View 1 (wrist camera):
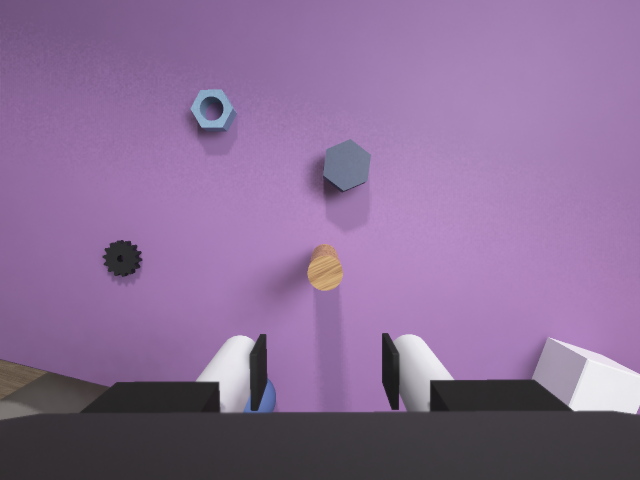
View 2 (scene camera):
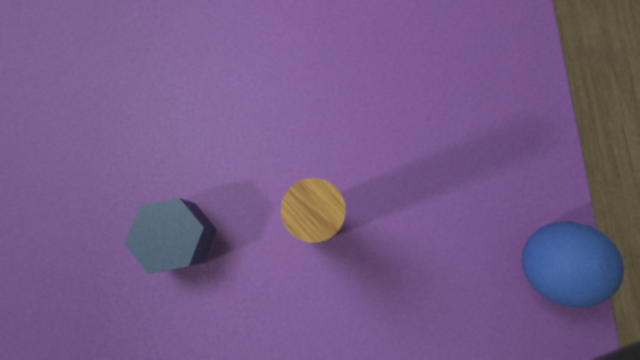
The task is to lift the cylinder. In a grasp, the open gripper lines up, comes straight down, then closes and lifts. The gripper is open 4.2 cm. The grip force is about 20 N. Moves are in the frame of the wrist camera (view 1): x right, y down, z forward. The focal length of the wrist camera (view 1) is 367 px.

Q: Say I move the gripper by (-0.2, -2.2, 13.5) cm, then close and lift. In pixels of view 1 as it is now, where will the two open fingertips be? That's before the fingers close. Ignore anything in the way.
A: (290, 268) and (347, 268)

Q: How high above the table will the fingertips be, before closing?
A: 7.6 cm

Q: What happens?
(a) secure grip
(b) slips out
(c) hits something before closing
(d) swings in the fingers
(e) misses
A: a

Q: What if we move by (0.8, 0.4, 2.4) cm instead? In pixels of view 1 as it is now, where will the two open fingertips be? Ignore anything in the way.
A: (293, 349) and (390, 348)

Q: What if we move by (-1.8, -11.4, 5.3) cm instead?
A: (246, 102) and (328, 101)
